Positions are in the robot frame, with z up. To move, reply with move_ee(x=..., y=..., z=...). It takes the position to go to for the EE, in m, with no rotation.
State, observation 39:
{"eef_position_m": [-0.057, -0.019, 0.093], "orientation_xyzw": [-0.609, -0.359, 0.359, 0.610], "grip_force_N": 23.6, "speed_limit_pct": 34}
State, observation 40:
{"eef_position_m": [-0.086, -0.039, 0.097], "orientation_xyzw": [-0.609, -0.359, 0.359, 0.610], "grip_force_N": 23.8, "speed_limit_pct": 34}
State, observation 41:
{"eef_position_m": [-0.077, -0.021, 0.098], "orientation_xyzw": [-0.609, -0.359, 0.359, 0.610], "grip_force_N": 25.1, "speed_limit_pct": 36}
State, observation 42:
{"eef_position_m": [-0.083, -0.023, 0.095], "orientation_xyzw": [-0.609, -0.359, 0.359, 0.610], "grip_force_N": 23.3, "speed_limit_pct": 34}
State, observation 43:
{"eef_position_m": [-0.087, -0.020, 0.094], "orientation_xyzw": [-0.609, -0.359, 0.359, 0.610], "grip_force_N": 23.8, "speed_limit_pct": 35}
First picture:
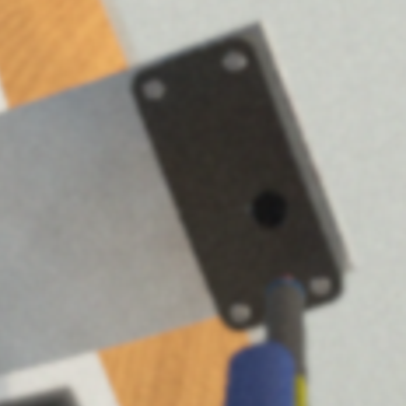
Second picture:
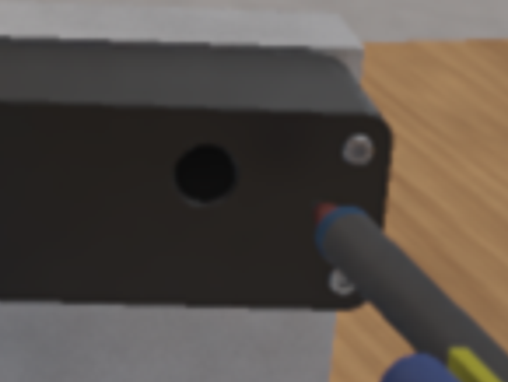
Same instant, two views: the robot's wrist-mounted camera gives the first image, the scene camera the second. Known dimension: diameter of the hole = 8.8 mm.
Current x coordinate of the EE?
-0.087
